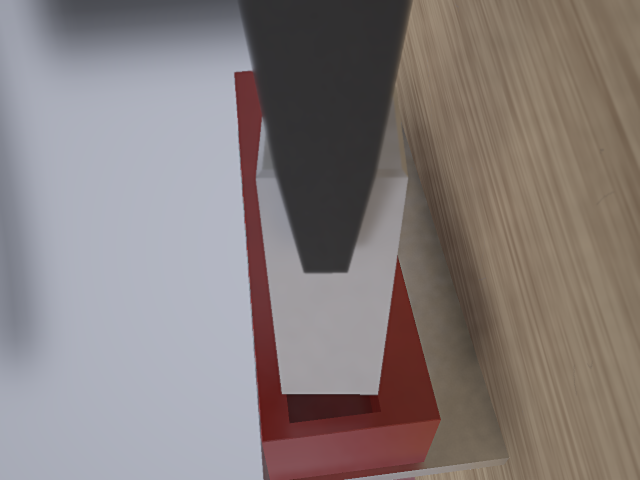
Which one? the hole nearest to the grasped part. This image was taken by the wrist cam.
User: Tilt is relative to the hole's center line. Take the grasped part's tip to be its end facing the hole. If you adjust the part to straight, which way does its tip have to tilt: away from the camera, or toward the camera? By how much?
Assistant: Away from the camera, 3 degrees
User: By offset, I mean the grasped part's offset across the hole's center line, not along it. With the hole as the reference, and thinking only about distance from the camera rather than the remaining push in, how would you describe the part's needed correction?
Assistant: Closer to the camera
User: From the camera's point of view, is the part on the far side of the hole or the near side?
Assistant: The far side
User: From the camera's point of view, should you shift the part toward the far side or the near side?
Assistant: The near side
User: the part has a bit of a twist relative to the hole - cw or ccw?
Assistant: cw
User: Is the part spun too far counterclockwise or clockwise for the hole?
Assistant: Clockwise
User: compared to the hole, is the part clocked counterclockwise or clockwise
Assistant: clockwise
